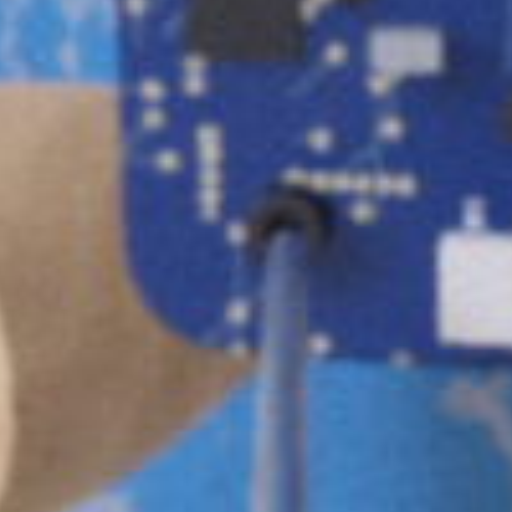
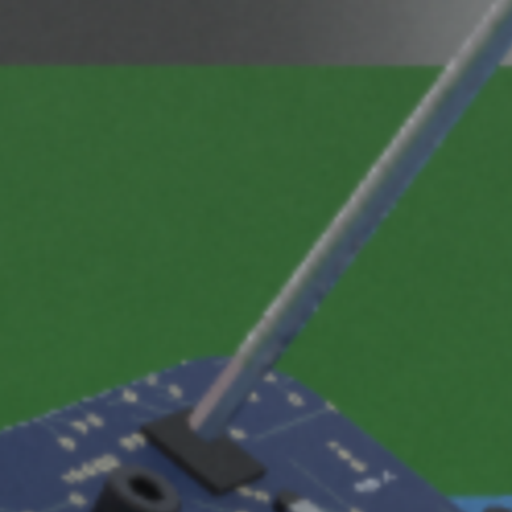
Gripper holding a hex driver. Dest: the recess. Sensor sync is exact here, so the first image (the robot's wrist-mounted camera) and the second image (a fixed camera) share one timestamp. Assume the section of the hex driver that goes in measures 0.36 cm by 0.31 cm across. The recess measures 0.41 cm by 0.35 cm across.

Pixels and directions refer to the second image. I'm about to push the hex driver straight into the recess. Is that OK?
Not yet. Swing the hex driver's tail end 8° left and 7° to the far side, pivoting on its tip. Shift the hex driver 2.4 mm left. Then slide it straight in.
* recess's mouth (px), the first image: (282, 235)
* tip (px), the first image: (288, 248)
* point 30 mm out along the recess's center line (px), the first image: (211, 330)
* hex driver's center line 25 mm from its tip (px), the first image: (285, 348)
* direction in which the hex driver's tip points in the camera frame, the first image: [0.00, -0.39, 0.92]
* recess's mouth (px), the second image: (146, 487)
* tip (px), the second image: (203, 429)
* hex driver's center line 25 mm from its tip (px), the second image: (330, 257)
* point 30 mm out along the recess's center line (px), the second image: (266, 243)
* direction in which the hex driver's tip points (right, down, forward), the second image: [-0.47, 0.78, 0.42]
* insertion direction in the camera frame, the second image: [-0.38, 0.88, 0.29]
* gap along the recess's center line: 8.6 mm
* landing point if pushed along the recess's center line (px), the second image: (169, 498)
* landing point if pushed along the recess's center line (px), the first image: (305, 224)
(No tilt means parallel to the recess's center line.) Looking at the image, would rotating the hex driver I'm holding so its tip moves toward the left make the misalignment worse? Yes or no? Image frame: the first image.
Yes
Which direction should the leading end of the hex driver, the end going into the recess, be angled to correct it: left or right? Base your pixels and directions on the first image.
right
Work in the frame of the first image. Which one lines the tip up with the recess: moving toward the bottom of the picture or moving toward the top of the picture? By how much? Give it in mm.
down, 1.2 mm
